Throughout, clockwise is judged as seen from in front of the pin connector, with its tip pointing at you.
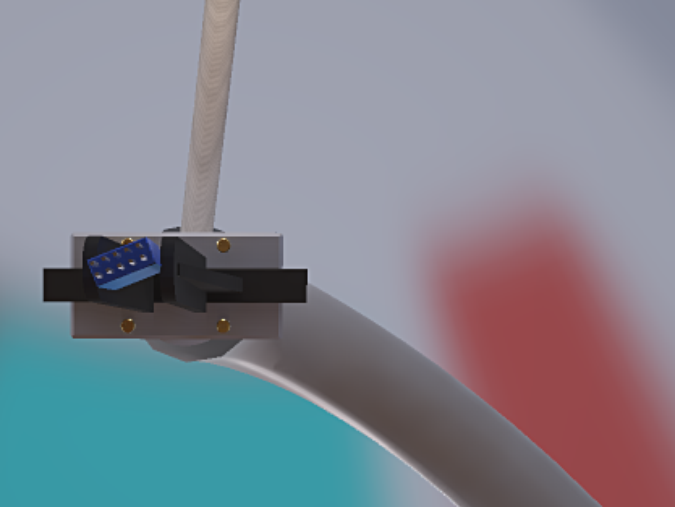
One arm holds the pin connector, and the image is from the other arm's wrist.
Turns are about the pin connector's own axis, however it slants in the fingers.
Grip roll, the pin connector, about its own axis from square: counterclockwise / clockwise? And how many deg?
21 degrees counterclockwise
